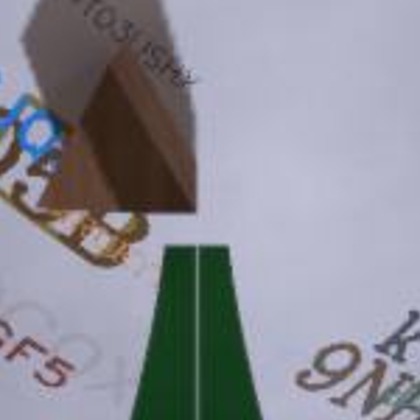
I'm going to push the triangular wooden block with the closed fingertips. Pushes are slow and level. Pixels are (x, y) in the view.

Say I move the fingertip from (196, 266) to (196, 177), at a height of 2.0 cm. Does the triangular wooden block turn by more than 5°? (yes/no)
yes

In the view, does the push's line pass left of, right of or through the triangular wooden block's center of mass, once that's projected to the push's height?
Right of it

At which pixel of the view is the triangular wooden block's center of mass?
(121, 141)
